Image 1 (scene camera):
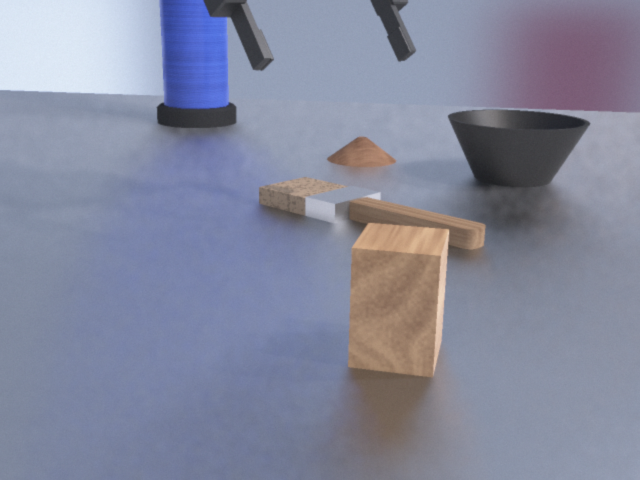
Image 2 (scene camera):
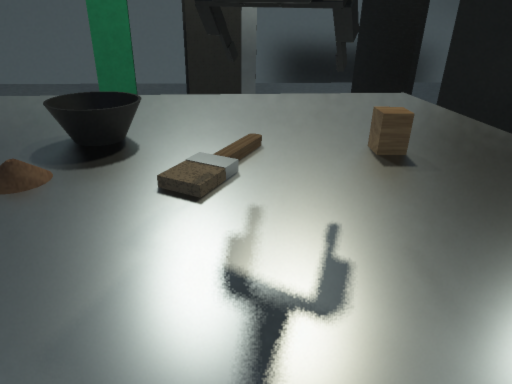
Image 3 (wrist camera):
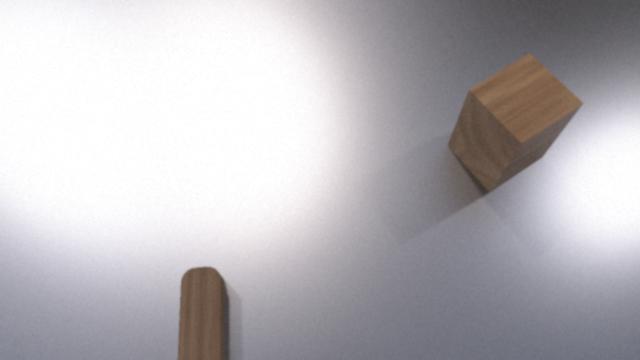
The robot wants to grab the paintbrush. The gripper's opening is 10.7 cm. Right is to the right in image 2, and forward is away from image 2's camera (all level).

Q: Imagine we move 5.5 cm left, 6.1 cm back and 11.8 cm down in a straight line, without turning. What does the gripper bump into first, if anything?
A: The paintbrush
